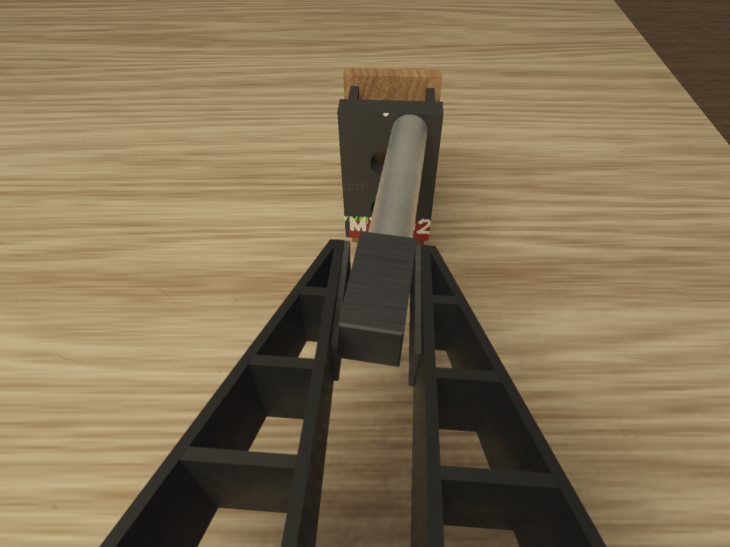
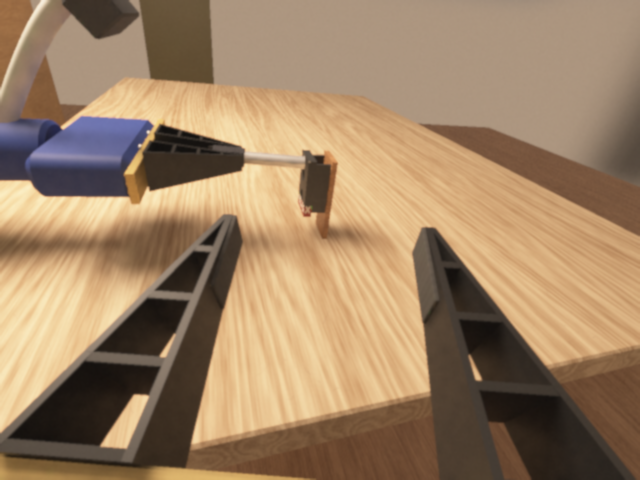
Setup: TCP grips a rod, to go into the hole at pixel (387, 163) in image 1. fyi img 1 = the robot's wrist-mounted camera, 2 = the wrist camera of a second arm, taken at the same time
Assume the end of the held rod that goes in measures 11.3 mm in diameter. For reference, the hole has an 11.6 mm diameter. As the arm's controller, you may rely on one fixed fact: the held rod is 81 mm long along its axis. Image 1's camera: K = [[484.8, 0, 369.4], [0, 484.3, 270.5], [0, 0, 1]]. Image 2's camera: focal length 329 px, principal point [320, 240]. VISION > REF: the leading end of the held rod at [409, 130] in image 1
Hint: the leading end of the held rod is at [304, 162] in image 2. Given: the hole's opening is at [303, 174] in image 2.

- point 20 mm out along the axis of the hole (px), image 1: [384, 202]
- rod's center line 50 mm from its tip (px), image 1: [389, 241]
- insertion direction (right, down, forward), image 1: [0.06, -0.76, 0.64]
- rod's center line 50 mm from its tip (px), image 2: [249, 158]
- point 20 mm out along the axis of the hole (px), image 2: [282, 174]
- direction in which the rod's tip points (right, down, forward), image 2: [0.98, 0.04, 0.18]
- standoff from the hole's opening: 2 mm
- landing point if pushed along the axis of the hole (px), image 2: [306, 162]
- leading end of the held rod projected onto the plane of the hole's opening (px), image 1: [409, 127]
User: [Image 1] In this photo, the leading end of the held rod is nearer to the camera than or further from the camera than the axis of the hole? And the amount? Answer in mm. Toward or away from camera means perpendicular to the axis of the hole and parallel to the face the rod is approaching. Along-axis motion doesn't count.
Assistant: nearer, 14 mm
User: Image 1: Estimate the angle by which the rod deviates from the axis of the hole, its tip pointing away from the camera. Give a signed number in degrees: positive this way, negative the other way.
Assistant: 1
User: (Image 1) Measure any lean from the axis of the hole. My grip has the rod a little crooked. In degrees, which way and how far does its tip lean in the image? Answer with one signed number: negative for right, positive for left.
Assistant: -5°
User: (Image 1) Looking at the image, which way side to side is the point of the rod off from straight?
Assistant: Right
